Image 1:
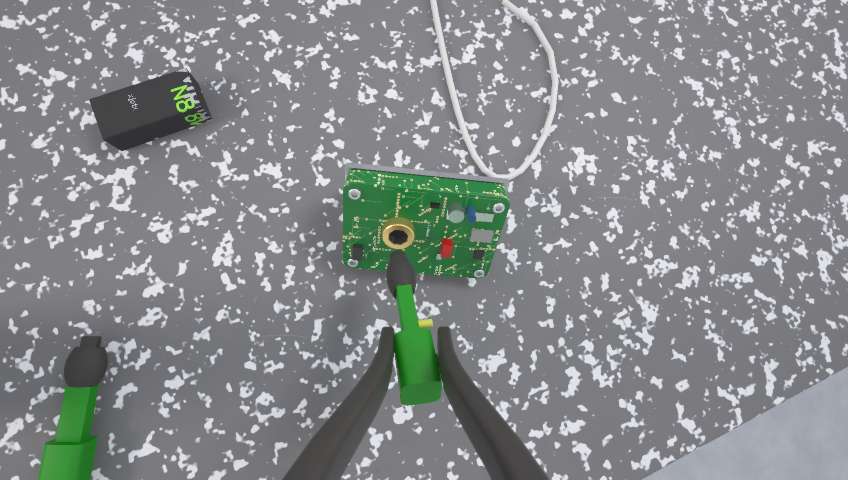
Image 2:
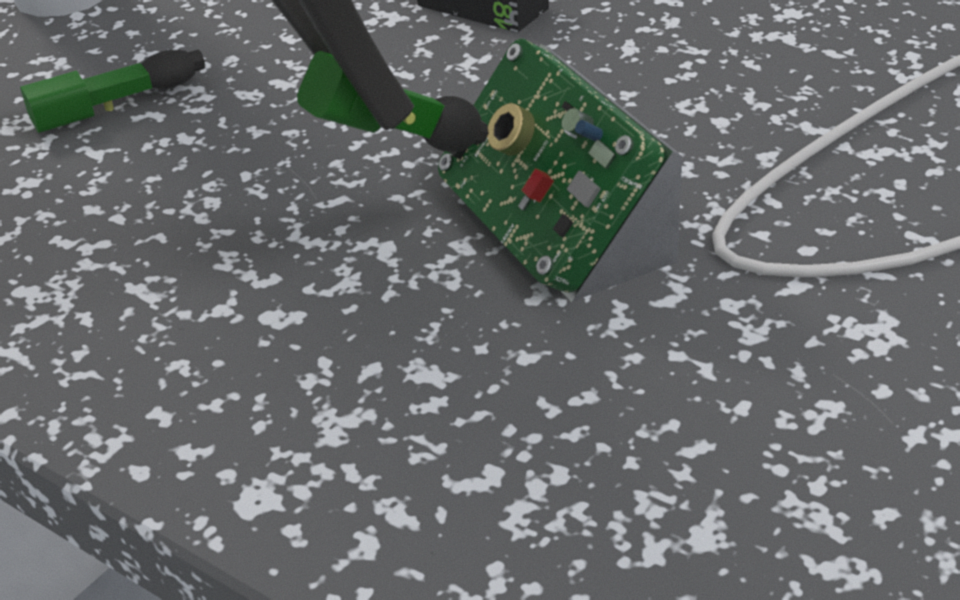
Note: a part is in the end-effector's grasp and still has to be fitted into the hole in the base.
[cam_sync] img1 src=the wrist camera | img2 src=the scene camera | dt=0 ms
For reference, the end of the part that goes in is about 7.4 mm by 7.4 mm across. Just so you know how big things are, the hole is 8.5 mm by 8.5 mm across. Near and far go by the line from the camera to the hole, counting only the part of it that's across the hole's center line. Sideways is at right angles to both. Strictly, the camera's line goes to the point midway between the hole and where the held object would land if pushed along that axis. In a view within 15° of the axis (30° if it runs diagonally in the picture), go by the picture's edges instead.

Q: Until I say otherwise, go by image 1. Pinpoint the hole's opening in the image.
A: x=398, y=237
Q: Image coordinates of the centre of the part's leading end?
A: x=397, y=255
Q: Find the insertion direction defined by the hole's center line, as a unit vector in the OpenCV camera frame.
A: [0.00, -0.64, 0.77]
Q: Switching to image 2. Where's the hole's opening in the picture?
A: x=503, y=126
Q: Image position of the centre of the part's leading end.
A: x=480, y=133
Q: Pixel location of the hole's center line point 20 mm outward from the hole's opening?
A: x=458, y=105
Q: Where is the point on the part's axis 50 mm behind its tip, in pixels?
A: x=366, y=98
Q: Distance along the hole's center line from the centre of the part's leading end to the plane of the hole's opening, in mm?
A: 7.0 mm
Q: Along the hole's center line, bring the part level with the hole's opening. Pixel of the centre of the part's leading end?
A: x=495, y=140
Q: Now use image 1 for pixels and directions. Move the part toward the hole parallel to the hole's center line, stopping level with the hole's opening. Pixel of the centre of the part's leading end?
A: x=397, y=245
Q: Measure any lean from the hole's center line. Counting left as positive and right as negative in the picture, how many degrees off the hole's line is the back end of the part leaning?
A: -9°
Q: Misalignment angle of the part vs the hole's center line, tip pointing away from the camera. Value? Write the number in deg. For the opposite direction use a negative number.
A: -4
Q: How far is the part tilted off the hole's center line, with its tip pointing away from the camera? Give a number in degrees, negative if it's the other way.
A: -4
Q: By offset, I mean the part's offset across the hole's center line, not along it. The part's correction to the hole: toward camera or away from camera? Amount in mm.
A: Toward camera, 5.2 mm.
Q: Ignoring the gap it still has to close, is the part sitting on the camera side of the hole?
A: No
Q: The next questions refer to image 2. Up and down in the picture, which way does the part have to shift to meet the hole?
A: Up
